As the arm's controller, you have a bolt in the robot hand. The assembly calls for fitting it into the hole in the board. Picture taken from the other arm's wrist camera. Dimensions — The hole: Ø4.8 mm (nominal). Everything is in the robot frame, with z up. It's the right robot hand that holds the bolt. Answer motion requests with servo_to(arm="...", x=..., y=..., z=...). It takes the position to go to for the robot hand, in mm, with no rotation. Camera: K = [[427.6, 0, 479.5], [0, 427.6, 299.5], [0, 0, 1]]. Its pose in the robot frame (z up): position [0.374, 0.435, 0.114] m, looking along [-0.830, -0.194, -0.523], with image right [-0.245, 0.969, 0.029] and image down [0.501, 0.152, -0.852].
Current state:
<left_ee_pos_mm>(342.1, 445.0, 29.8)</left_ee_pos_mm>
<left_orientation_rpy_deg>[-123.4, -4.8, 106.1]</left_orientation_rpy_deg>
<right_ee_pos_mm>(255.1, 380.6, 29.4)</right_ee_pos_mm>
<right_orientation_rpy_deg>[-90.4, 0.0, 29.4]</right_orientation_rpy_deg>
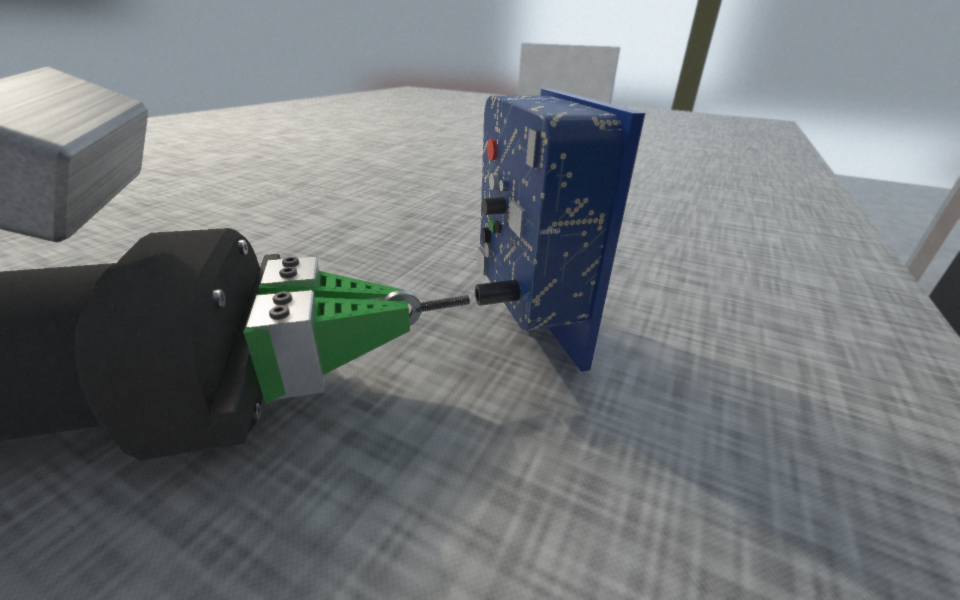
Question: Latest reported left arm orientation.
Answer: [-123.4, -4.8, 106.1]

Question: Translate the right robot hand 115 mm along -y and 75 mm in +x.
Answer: servo_to(arm="right", x=330.1, y=265.6, z=29.4)
